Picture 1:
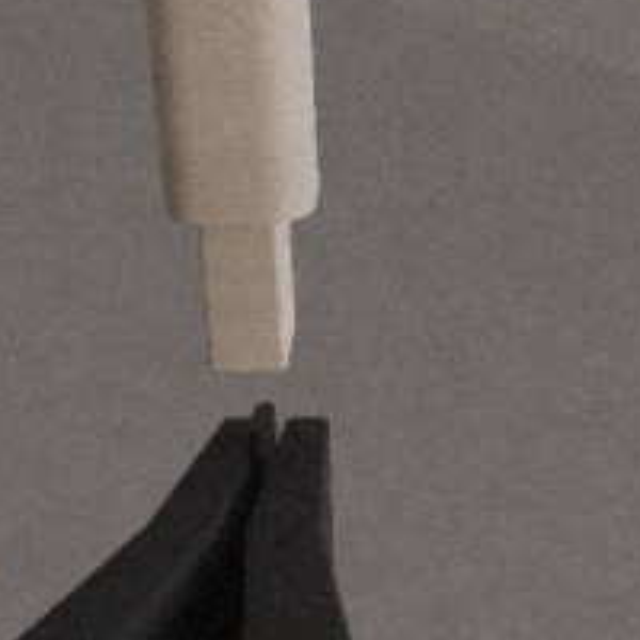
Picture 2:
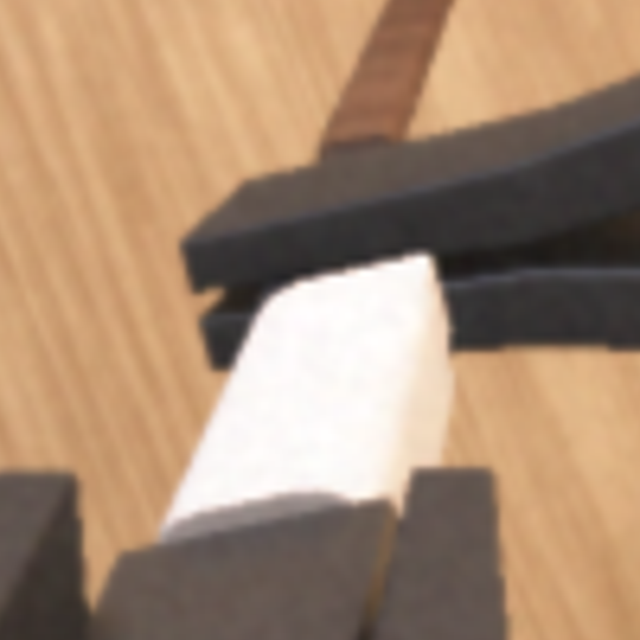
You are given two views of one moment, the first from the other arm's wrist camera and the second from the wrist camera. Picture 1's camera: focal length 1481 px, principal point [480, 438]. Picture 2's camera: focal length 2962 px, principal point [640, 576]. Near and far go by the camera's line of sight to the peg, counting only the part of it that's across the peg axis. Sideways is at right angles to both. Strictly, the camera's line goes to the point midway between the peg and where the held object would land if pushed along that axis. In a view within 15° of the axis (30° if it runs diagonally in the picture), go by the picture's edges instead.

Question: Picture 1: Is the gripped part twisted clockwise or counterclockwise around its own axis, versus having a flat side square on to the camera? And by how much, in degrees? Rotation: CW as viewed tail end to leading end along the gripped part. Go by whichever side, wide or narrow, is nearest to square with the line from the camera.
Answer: 7.3° clockwise
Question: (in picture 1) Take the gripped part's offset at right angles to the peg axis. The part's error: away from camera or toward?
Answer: Toward the camera.
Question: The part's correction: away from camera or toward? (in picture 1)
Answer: Away from the camera.
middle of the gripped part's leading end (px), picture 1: [254, 348]
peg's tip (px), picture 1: [261, 416]
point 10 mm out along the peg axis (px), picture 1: [254, 314]
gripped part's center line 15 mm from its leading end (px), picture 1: [241, 175]
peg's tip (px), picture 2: [294, 303]
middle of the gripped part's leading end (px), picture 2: [371, 309]
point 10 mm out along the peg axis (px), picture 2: [279, 341]
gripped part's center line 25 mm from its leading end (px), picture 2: [337, 416]
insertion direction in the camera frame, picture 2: [0.00, -0.35, 0.94]
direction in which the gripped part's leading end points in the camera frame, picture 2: [0.00, -0.35, 0.94]
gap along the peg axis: 9.8 mm
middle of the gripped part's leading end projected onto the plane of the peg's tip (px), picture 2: [382, 274]
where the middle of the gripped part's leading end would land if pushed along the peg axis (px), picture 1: [262, 451]
